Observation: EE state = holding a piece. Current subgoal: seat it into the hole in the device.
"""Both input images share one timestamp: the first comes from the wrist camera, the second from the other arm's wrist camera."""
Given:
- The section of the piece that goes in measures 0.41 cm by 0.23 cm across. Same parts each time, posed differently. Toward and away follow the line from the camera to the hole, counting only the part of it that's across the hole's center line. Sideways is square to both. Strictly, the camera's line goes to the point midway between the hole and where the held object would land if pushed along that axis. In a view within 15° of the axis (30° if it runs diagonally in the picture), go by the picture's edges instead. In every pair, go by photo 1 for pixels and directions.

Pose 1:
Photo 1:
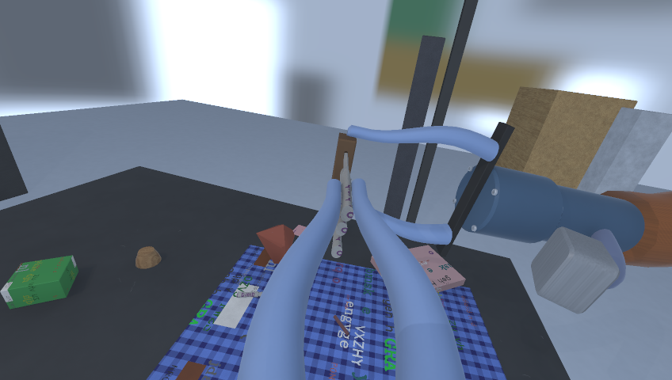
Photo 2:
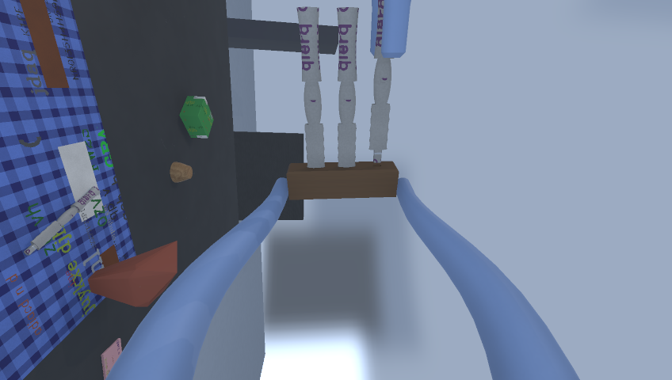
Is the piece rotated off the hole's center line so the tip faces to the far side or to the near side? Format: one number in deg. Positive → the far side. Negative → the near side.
0
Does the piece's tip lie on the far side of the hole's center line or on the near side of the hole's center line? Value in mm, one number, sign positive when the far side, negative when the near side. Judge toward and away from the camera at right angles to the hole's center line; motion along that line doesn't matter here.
0.0
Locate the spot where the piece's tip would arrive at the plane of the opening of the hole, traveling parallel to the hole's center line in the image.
[345, 154]

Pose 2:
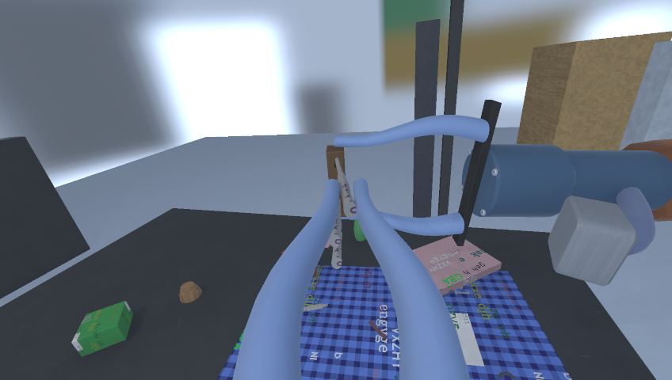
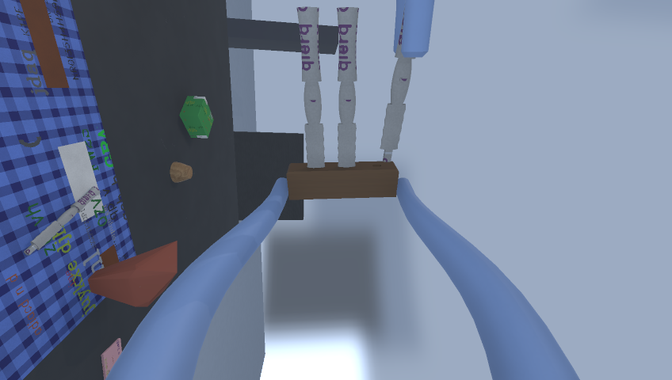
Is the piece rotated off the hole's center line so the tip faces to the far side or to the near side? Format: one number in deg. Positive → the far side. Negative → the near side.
+4
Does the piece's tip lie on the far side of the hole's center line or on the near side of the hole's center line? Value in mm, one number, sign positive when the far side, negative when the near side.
-4.9
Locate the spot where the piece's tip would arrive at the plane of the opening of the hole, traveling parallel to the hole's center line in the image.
[337, 159]

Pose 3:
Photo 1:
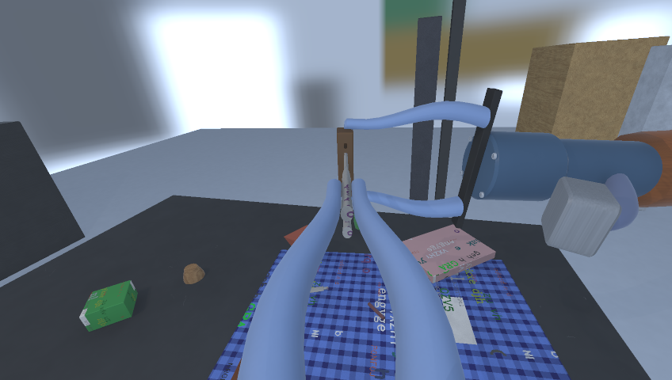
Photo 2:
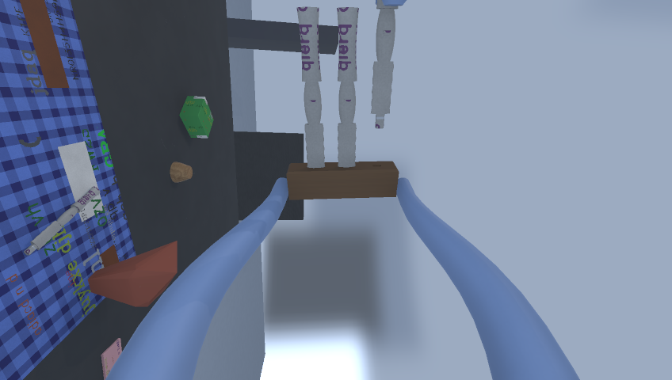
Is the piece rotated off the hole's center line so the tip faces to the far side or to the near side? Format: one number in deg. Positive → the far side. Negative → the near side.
0
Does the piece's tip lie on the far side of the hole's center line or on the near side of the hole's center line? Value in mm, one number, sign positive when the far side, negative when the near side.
0.0
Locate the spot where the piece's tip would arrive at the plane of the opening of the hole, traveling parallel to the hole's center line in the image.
[345, 146]

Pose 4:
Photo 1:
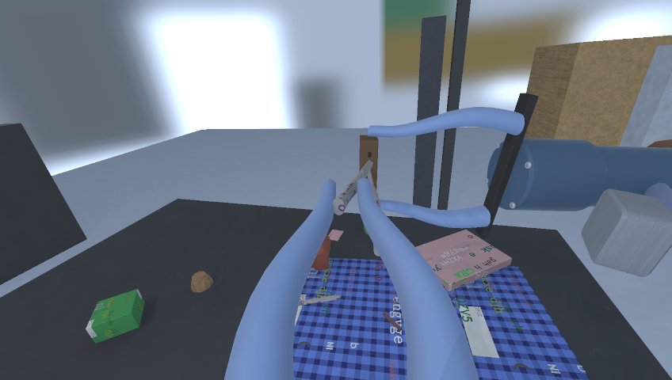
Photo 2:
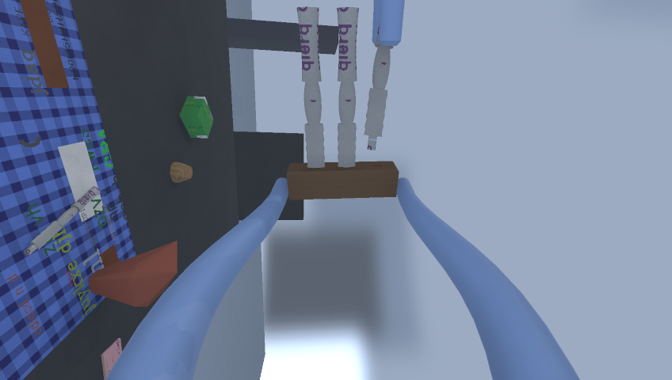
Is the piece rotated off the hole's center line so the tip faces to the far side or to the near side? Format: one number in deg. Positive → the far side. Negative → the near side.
+11
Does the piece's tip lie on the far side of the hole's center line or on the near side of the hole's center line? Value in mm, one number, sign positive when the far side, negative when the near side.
+3.5
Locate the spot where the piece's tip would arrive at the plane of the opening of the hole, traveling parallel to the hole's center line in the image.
[370, 159]

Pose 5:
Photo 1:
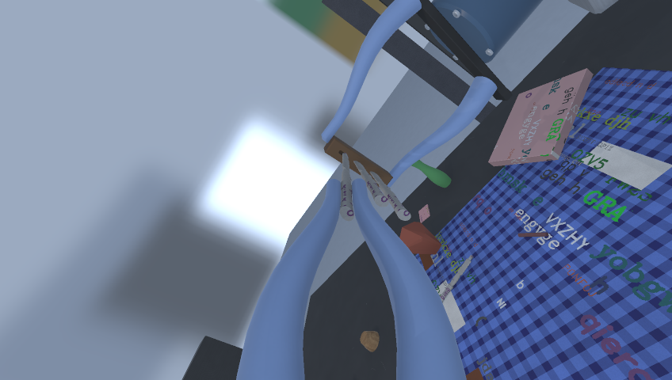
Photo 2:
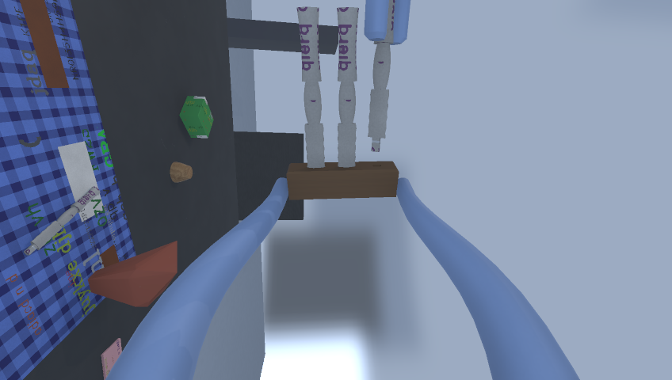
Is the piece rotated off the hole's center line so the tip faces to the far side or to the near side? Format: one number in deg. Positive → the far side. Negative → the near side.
-2
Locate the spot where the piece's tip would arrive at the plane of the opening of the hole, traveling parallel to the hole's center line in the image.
[344, 152]

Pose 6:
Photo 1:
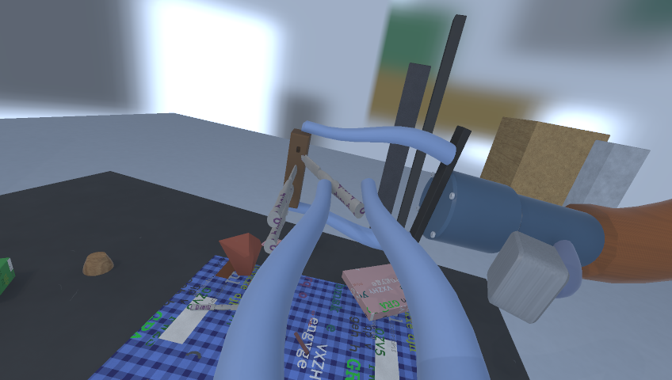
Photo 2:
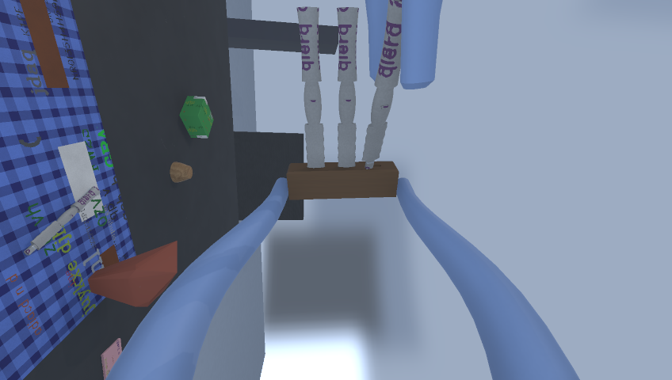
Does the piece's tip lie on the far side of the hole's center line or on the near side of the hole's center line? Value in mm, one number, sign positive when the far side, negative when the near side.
+3.7
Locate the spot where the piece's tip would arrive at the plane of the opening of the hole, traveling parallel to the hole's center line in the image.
[302, 157]
